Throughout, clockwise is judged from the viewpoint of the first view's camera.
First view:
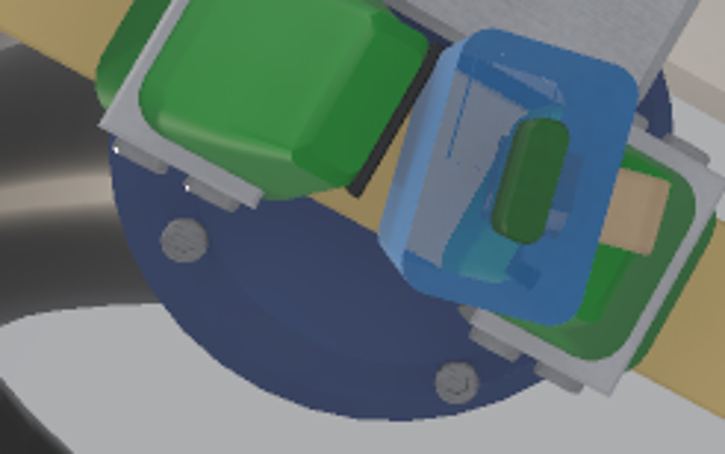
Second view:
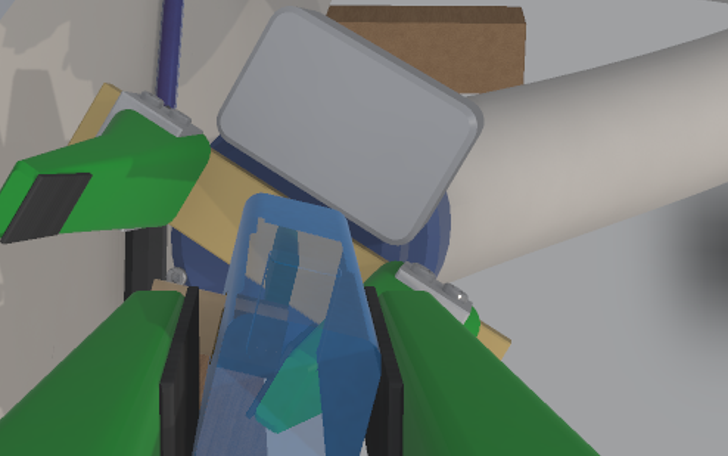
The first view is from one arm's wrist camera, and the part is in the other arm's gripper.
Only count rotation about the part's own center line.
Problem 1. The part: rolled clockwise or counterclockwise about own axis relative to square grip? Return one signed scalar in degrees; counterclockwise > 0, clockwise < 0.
+14
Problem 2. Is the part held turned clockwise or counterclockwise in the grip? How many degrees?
14 deg counterclockwise
